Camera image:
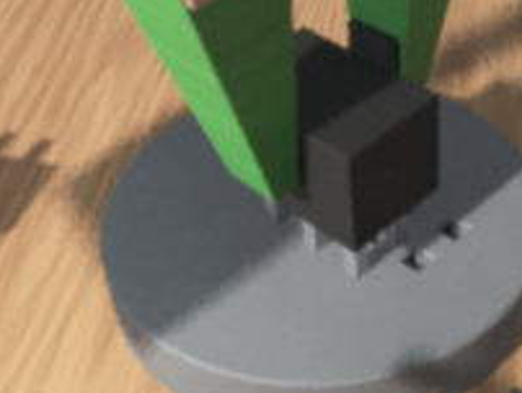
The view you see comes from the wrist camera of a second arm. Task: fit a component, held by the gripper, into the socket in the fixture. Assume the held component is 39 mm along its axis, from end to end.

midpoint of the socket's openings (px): (393, 217)
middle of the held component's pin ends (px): (335, 228)
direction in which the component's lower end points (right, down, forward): [0.13, 0.75, 0.64]
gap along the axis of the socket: 0.4 mm
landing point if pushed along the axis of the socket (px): (335, 229)
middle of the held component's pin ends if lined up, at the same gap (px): (393, 216)

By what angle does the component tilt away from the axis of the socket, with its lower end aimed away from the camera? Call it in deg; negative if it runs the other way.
1

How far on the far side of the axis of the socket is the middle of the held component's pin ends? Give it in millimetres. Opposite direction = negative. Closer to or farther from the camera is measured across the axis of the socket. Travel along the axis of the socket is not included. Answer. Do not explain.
-3.1

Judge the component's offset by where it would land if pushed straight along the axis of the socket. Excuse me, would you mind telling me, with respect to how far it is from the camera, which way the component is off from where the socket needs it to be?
Too near the camera
